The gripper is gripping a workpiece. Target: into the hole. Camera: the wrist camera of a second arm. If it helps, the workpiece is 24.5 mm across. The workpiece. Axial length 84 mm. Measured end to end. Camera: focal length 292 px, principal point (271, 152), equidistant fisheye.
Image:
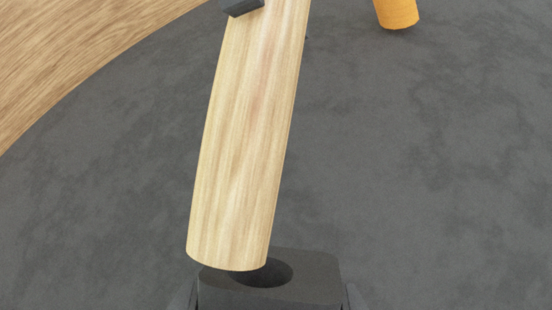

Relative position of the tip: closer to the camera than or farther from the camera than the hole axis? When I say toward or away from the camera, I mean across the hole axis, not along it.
closer
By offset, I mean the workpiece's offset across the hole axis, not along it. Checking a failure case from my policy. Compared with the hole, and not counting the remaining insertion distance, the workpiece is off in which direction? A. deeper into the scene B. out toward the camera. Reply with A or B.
B
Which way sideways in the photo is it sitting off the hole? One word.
left
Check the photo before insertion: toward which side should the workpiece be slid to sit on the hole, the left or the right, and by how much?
The right, 12 mm
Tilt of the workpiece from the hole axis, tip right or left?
left
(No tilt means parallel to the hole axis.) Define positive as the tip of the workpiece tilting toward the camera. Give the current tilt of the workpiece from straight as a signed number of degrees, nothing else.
6.8
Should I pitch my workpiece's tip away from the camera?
Yes.
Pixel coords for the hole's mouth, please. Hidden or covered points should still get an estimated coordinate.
(259, 270)
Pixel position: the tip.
(225, 254)
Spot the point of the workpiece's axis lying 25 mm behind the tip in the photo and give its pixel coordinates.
(238, 174)
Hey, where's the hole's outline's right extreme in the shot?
(293, 272)
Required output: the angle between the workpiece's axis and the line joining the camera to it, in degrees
70.0
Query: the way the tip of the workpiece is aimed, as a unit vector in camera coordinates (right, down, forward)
[-0.17, 0.98, -0.02]
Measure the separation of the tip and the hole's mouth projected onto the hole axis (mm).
13
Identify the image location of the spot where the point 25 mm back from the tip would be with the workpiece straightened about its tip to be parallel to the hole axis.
(231, 174)
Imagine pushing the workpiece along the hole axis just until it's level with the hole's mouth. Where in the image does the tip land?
(224, 290)
